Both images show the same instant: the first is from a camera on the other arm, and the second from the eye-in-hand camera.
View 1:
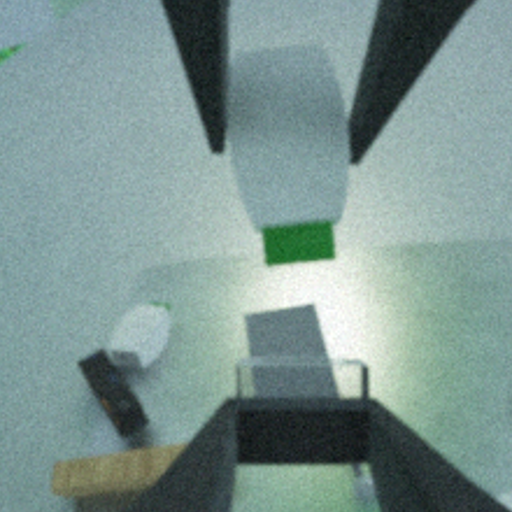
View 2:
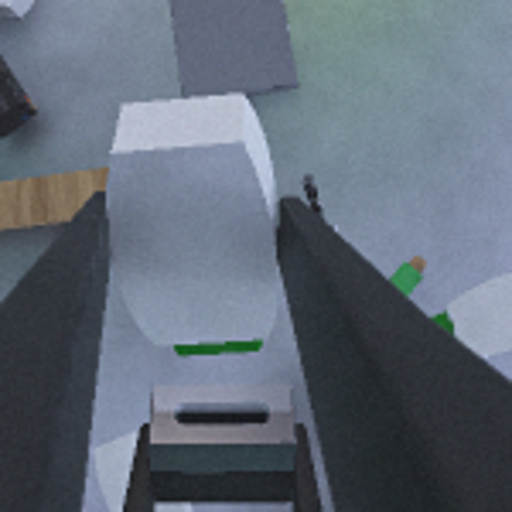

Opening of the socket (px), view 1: (302, 361)
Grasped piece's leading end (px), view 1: (301, 263)
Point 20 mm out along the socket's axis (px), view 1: (302, 279)
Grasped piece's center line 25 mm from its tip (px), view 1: (290, 162)
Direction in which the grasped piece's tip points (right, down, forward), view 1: [0.10, 0.98, 0.16]
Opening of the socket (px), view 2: (222, 413)
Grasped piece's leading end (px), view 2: (218, 349)
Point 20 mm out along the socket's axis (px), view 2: (220, 353)
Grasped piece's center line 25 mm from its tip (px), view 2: (202, 253)
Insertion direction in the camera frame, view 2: [0.03, 0.76, 0.64]
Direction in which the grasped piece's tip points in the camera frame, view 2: [0.13, 0.79, 0.60]
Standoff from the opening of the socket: 23.8 mm
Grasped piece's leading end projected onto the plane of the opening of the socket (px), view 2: (220, 421)
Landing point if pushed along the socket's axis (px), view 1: (300, 362)
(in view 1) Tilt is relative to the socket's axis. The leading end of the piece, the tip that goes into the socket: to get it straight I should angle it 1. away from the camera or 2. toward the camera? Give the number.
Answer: 1
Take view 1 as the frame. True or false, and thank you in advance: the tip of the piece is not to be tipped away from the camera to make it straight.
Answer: False
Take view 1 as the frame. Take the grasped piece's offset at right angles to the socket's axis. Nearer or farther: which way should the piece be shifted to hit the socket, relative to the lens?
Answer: Farther
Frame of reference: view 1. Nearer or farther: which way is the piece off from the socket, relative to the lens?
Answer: Nearer
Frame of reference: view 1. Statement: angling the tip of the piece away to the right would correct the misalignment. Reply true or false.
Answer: false
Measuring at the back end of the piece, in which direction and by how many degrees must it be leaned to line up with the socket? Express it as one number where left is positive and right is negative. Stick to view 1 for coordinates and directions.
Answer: -6°
